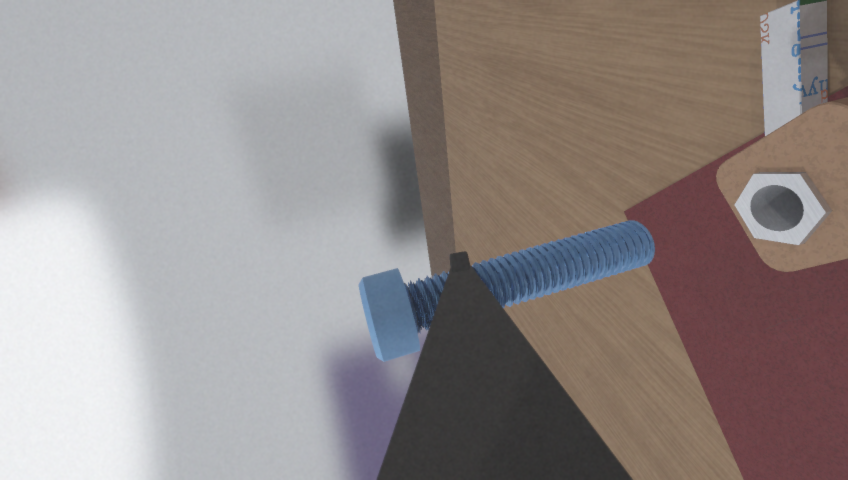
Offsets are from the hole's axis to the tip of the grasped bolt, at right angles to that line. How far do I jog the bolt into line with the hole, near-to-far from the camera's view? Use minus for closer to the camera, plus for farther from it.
+1.1 mm
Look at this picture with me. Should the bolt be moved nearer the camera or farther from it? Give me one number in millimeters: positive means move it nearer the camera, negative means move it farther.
-1.1 mm
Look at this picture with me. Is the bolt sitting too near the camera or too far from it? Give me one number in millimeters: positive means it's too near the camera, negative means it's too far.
+1.1 mm
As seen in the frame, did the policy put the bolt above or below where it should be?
Above
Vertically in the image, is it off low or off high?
High
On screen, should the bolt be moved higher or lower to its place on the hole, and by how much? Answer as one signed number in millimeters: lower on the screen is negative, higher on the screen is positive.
-2.4 mm
